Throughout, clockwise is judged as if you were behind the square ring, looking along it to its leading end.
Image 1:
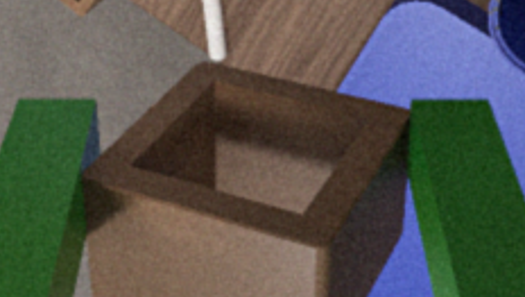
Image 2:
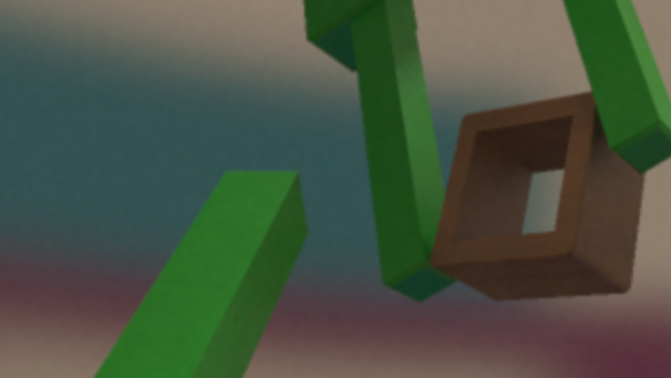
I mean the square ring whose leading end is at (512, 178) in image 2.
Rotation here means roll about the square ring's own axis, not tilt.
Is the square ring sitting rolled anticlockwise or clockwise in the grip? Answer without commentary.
anticlockwise

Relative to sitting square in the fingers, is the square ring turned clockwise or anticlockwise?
anticlockwise

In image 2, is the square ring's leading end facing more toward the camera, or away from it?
toward
